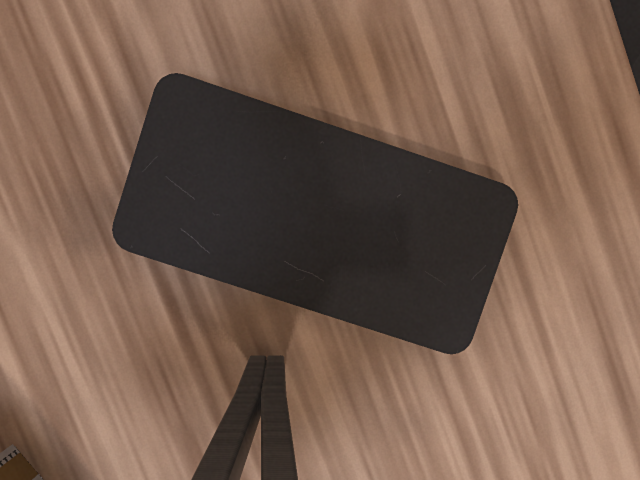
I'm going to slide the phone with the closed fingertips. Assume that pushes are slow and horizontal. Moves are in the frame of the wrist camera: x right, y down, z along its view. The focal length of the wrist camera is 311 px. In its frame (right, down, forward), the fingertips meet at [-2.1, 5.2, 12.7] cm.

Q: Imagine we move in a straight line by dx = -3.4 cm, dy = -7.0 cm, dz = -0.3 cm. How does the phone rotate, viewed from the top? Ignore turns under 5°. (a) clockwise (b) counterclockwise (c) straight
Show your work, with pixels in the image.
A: The push goes from [267, 367] to [179, 194].
In the image, it goes mostly up.
The center of mass is at [317, 217].
The push's line passes left of the center of mass.
Pushing up, left of the center of mass, turns it clockwise.
Answer: a

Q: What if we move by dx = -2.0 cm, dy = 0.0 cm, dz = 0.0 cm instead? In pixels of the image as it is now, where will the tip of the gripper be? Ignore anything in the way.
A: [219, 366]

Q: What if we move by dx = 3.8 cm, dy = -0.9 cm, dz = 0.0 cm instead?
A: [360, 344]

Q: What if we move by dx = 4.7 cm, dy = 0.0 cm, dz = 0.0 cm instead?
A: [382, 367]

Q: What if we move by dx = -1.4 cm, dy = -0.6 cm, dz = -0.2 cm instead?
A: [232, 354]
